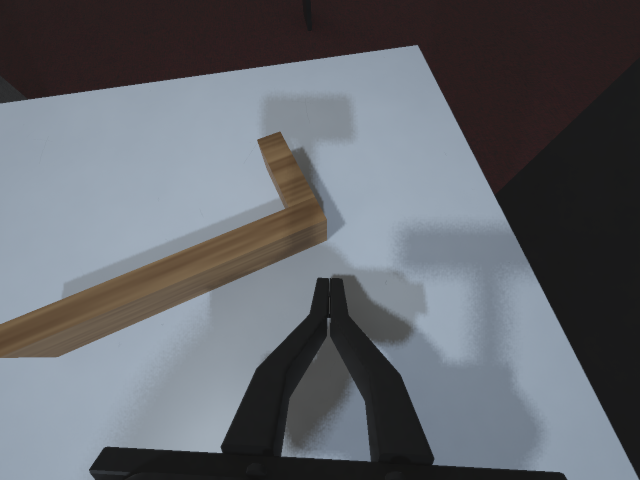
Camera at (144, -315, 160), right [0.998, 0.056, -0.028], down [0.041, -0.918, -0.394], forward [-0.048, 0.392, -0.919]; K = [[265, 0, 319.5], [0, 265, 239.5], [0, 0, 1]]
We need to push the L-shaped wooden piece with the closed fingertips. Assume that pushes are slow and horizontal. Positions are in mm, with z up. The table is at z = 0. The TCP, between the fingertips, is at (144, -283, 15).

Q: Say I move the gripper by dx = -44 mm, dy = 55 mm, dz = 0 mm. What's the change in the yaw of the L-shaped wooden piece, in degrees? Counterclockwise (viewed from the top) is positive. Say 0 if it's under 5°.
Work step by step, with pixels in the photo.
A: The push goes from (329, 289) to (264, 201).
In the photo, it goes mostly up.
The center of mass is at (214, 250).
The push's line passes right of the center of mass.
Pushing up, right of the center of mass, turns it counterclockwise.
Answer: 23

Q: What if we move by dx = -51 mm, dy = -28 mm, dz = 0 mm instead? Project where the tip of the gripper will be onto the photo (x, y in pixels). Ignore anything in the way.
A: (228, 338)

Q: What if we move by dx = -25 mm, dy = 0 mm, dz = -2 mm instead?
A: (286, 288)

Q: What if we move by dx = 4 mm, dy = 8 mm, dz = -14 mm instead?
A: (336, 281)
